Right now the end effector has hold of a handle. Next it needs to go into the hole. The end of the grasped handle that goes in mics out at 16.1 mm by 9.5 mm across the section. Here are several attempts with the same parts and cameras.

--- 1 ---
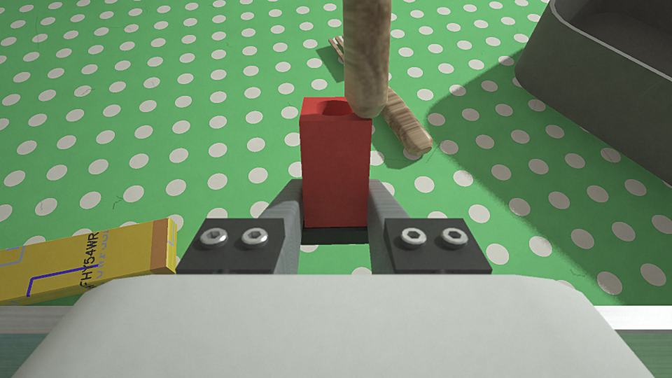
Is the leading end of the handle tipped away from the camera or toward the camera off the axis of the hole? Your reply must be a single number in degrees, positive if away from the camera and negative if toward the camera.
1
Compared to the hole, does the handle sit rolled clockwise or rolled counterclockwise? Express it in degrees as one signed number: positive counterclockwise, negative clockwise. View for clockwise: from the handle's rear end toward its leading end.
15
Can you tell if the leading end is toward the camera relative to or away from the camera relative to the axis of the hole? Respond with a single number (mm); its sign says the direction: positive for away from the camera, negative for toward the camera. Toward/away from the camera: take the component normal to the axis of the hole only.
-10
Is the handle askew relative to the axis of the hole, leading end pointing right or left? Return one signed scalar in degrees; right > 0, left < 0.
2
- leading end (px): (365, 112)
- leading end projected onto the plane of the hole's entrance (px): (365, 117)
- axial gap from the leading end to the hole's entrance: 1 mm

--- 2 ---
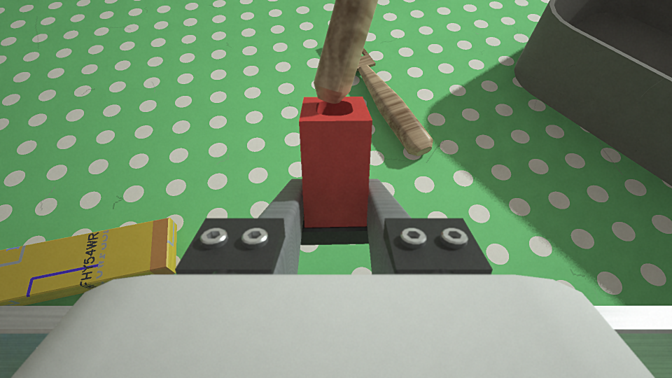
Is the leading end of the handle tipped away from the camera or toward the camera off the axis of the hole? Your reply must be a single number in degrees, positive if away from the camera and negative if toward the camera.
-6
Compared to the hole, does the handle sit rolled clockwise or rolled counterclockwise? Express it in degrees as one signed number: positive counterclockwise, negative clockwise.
-20
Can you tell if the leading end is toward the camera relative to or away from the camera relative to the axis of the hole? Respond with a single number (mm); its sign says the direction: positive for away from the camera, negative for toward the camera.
0
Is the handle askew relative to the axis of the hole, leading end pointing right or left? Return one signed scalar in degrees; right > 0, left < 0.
-17
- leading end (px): (328, 100)
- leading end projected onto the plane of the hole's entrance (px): (328, 107)
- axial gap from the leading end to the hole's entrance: 2 mm

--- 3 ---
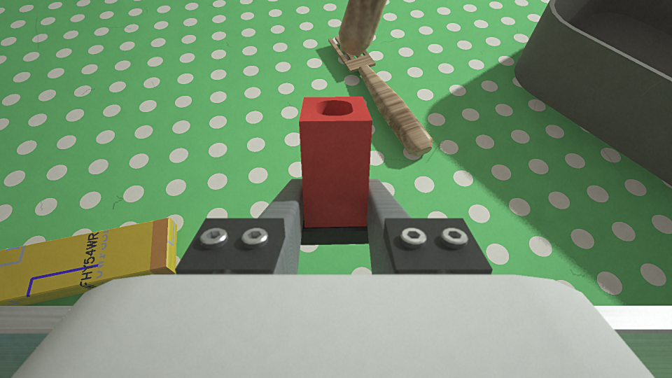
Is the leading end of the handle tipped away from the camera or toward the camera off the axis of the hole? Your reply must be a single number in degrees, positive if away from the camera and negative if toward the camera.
-1
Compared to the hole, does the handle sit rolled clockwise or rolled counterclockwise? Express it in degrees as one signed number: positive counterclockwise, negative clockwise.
-11
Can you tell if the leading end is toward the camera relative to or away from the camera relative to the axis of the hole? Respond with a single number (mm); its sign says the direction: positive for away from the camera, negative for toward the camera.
1
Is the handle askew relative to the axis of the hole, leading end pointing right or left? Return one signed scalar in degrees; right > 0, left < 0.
-19
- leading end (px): (350, 52)
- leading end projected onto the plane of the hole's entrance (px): (349, 106)
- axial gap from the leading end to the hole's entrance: 16 mm

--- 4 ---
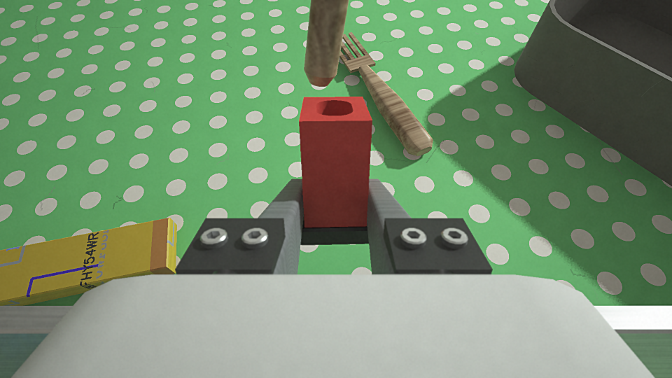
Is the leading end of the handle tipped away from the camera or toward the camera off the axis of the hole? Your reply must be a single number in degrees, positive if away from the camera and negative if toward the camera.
10
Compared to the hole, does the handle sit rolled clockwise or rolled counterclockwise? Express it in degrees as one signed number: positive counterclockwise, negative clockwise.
-4
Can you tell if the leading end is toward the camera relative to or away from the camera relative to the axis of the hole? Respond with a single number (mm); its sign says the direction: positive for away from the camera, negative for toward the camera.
1
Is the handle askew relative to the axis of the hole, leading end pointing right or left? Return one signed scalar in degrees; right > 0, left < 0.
-9
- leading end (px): (319, 80)
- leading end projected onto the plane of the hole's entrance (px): (320, 107)
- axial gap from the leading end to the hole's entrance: 8 mm

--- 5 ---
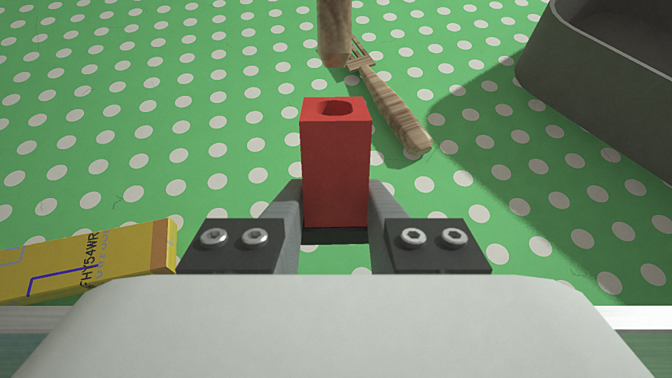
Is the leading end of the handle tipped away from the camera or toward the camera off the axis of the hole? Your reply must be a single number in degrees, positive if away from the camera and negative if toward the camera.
-7
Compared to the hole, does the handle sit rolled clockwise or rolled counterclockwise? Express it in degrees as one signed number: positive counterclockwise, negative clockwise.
6
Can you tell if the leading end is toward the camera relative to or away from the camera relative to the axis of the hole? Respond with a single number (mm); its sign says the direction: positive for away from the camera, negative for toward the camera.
5
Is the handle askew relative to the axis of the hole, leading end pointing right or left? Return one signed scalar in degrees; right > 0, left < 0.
0
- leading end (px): (334, 67)
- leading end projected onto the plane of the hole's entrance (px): (334, 103)
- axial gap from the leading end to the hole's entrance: 11 mm

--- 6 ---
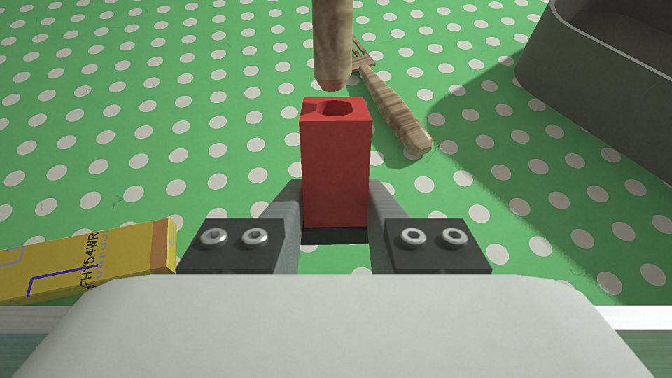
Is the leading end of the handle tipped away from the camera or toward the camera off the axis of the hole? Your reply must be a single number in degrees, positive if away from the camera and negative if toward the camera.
0
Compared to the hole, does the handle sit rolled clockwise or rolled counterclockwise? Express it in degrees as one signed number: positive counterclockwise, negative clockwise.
-19
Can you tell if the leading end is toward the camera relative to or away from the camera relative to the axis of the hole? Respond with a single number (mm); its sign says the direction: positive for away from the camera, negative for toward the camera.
2
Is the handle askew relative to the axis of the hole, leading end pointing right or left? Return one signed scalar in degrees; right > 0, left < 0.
0
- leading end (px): (333, 88)
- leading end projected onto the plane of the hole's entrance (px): (333, 105)
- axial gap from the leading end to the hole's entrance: 5 mm
